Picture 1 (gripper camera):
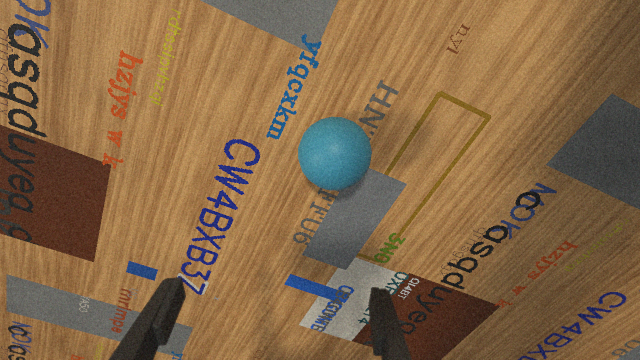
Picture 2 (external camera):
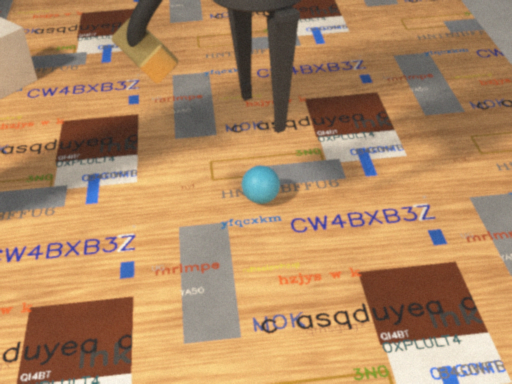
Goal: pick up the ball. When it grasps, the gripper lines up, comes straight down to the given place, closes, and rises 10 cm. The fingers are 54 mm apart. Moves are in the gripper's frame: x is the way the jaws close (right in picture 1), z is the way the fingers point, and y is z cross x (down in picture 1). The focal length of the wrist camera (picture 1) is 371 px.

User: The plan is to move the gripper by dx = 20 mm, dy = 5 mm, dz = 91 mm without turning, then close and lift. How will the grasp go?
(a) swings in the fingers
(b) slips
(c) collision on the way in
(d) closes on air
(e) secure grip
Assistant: e
